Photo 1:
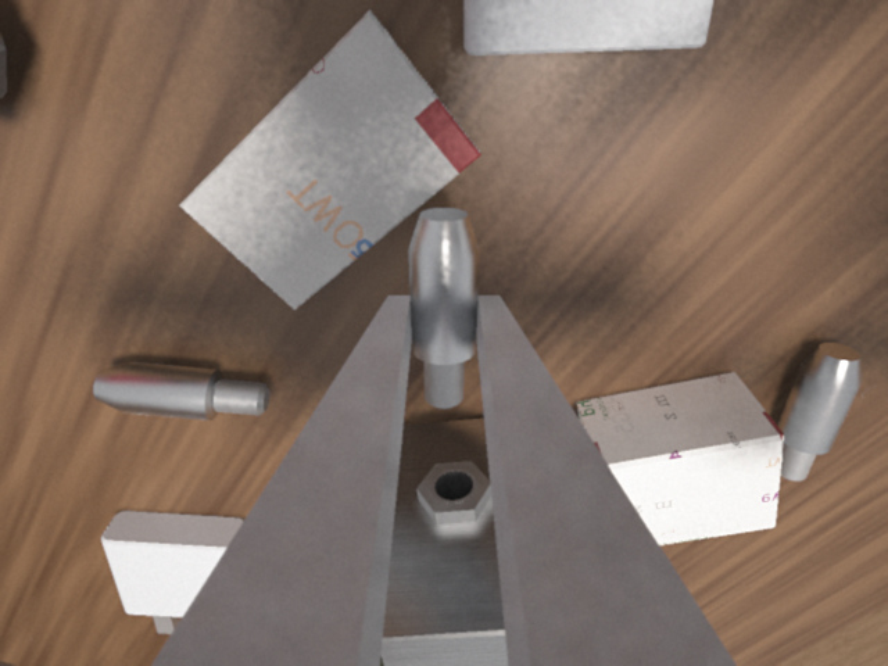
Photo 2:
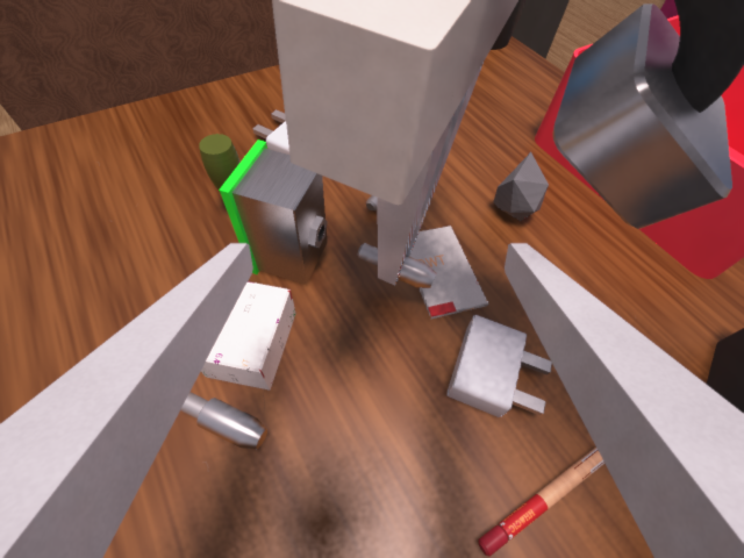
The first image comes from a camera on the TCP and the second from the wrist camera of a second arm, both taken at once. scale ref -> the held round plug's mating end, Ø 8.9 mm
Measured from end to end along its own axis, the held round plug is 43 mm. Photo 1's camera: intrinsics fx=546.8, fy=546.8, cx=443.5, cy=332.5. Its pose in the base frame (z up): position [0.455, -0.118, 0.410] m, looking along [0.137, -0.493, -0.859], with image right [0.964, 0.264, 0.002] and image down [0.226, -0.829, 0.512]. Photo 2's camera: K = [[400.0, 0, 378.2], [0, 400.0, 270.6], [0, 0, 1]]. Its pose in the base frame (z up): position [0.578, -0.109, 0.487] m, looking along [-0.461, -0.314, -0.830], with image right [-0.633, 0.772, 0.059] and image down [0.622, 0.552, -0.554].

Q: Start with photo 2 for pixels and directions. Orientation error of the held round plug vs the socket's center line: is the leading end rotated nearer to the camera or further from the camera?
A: Further
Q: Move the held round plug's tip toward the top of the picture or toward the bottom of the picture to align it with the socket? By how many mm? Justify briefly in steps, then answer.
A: Leading end at (360, 249), socket at (321, 233)
Gap along the axis ≈ 22.6 mm
Pushed straight in, it lands at (321, 238)
Its miss has a component of 4.8 px toward the bottom of the picture
Scale that way ≈ 1.81 px/mm
Offset = 4.8 / 1.81 = 2.7 mm
=> Up, 2.7 mm
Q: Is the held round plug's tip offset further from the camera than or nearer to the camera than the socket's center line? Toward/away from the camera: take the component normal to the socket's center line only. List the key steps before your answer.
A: Photo 2: leading end at (360, 249), socket at (321, 233)
Photo 1: leading end at (444, 400), socket at (453, 485)
Let g be the gap along the axis, d the offset away from photo 2's camera, and s the offset downward in photo 2
s ≈ 2.7 mm
In photo 2 it looks 22.7 mm out along the axis: 0.96 g + 0.28 d = 22.7
In photo 1 it looks 0.5 mm across the axis (right is positive): -0.51 d + 0.86 s = 0.5
Solving: g = 22.6 mm, d = 3.6 mm
=> Further
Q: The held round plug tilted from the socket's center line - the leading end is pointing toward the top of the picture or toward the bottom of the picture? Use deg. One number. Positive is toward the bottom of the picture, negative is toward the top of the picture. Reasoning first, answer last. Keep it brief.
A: Leading end at (360, 249)
30 mm back along its center line: (410, 270)
If it were straight, that would be at (412, 265)
The difference has a component of 6.3 px toward the bottom of the picture
At about 1.85 px/mm, that's 6.3 / 1.85 = 3.4 mm
Its back end leans asin(3.4 / 30) = 7° that way, so its leading end points toward the top of the picture
=> -7
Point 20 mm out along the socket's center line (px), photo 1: (444, 422)
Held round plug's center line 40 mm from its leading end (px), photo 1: (444, 231)
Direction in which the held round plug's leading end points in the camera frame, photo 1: [0.00, 0.88, 0.48]
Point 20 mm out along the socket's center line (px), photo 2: (355, 243)
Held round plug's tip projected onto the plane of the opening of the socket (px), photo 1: (454, 472)
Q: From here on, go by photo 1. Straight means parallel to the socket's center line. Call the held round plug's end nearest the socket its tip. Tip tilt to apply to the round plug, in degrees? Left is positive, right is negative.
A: -7°
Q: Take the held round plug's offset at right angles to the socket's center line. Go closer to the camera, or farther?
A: Closer.
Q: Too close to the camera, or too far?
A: Too far.
